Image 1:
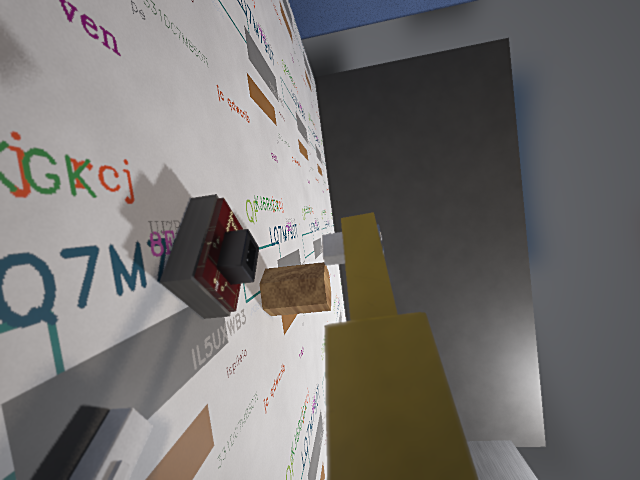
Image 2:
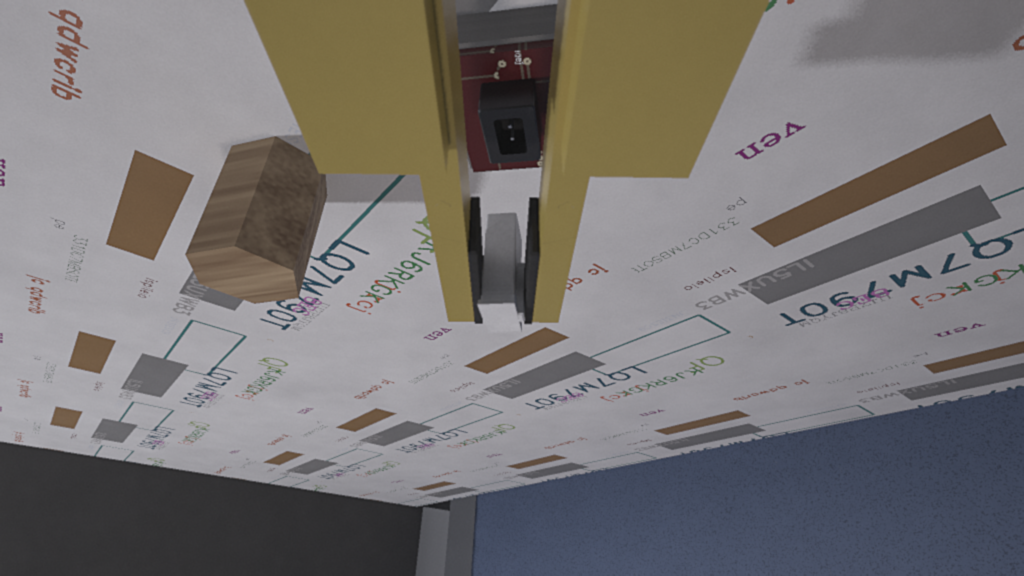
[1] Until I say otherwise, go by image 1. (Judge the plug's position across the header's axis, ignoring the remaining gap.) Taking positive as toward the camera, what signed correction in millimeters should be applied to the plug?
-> -1.1 mm
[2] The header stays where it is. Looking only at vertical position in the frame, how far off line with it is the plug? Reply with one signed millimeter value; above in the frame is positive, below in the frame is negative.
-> -1.4 mm
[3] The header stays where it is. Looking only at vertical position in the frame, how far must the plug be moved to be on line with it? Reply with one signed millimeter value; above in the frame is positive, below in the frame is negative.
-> +1.4 mm
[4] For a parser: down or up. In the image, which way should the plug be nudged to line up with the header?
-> up
